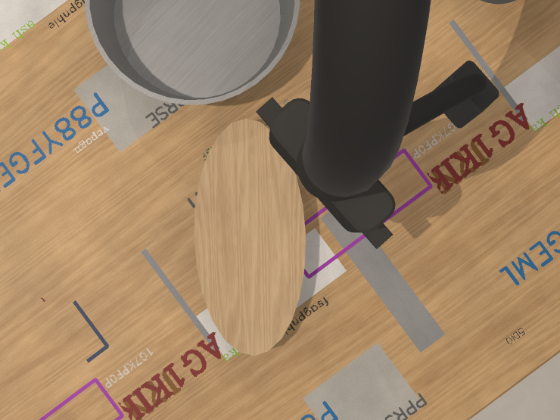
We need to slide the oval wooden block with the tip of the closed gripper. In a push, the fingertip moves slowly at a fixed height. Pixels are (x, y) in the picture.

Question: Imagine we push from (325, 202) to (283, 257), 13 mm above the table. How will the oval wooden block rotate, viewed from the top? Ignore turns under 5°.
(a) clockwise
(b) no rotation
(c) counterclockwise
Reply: a
